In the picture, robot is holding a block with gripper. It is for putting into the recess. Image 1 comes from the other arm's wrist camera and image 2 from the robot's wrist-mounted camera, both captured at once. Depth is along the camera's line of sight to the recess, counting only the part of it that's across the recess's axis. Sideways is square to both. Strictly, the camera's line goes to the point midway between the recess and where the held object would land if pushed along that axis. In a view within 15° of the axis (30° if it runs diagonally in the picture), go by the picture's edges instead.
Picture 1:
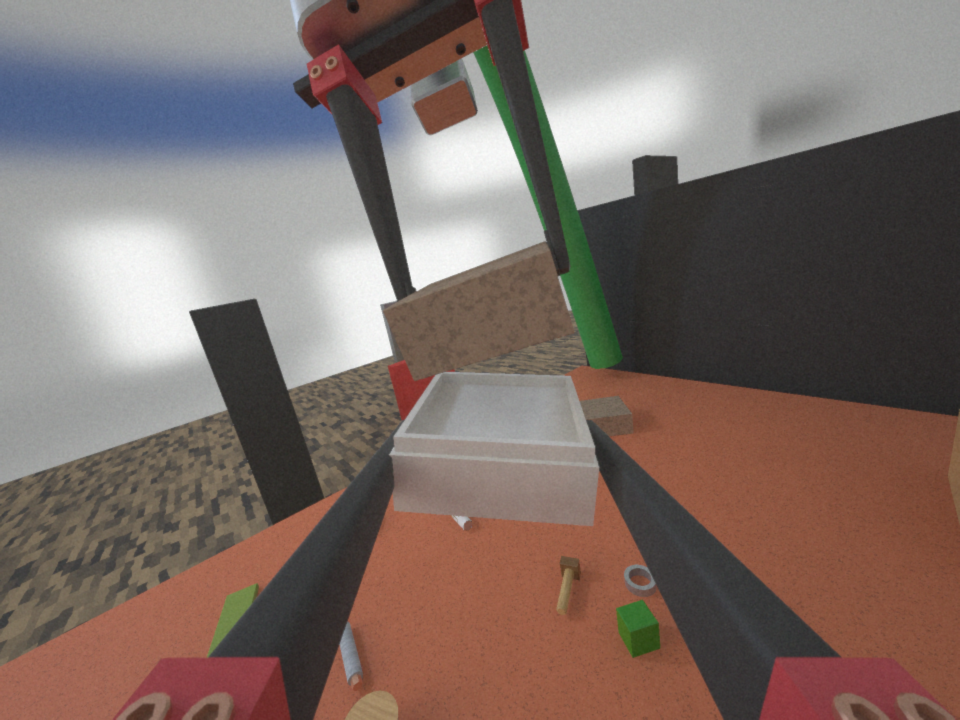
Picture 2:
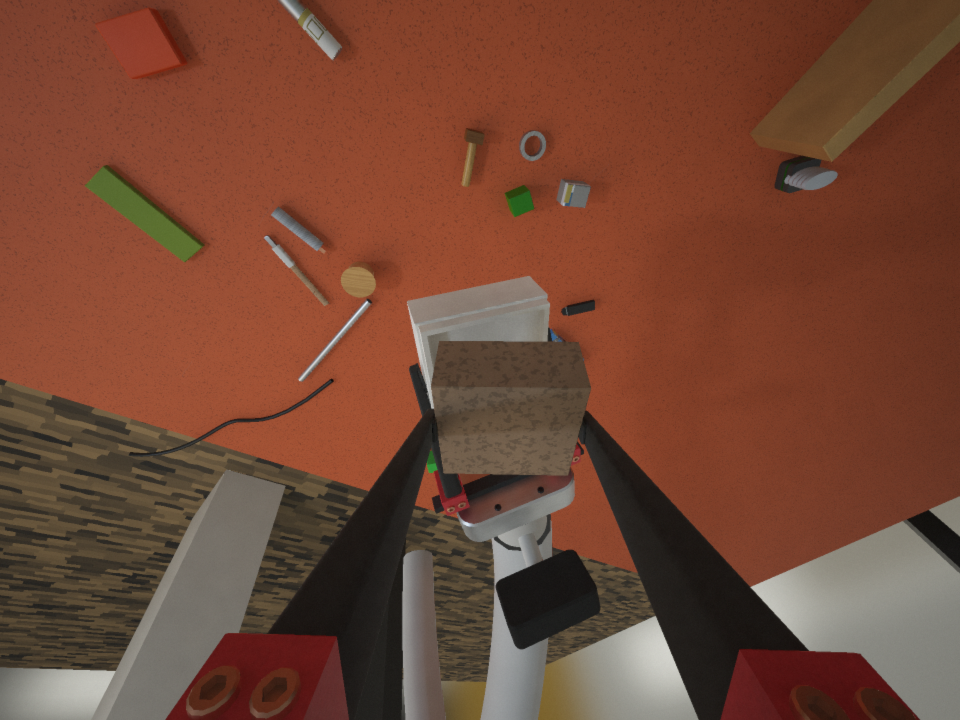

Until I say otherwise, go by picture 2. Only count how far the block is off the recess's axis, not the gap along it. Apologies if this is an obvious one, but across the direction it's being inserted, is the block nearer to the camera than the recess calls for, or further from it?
nearer
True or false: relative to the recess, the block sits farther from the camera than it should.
False
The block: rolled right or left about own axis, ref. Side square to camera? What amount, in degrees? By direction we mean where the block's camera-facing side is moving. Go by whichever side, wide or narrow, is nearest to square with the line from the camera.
right, 3 deg
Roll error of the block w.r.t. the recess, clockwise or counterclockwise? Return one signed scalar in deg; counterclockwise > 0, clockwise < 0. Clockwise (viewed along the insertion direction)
-2
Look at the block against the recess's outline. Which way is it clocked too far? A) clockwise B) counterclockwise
A
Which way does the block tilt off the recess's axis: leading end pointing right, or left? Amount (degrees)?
right, 19 deg
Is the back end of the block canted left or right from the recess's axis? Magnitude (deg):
left, 19 deg
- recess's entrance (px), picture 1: (498, 400)
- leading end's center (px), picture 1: (498, 334)
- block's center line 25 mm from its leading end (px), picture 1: (477, 276)
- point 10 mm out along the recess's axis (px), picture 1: (498, 377)
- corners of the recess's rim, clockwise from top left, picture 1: (442, 373), (565, 377), (584, 442), (404, 433)
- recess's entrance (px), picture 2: (490, 369)
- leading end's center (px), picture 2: (506, 389)
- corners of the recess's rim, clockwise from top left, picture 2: (427, 336), (544, 309), (539, 394), (442, 421)
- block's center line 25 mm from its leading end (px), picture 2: (507, 432)
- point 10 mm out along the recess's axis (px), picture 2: (496, 380)
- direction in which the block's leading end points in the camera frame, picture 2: [0.03, -0.66, 0.75]
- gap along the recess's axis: 26 mm
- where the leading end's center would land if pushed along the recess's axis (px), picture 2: (488, 356)
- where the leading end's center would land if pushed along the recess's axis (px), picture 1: (498, 392)
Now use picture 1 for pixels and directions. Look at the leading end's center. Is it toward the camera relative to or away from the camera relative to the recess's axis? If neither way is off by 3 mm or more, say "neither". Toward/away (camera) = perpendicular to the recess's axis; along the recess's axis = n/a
away
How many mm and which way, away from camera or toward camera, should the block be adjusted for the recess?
9 mm toward the camera.
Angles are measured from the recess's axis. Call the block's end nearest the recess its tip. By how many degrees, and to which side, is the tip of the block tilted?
20° to the right
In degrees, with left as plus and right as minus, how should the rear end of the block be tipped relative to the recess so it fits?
-20°
